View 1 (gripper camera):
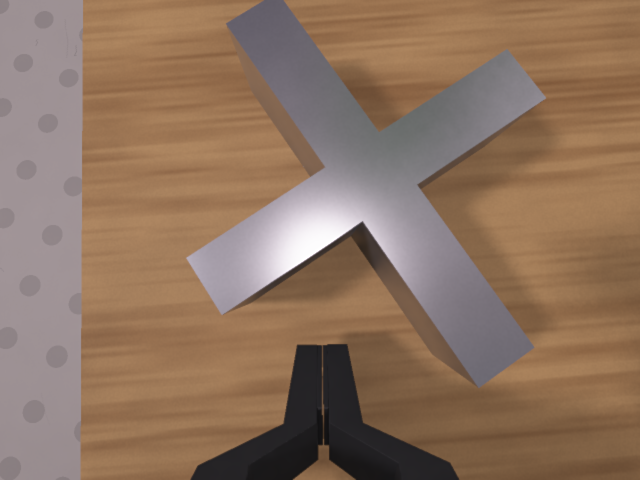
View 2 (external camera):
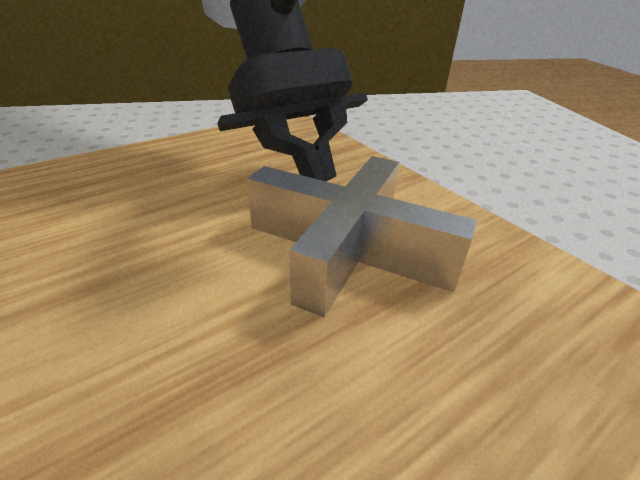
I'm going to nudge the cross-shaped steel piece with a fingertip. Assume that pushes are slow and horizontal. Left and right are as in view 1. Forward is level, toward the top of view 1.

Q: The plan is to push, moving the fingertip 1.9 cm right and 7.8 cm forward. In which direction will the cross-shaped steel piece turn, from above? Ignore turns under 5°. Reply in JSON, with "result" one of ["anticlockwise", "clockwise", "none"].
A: {"result": "none"}

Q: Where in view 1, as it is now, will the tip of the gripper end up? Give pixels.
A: (378, 130)

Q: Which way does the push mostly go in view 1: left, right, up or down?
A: up

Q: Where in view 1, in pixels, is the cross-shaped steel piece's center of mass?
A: (362, 192)

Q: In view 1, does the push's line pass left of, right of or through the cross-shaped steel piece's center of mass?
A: Through it

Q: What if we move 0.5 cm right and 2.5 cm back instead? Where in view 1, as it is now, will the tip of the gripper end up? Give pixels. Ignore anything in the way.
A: (338, 446)
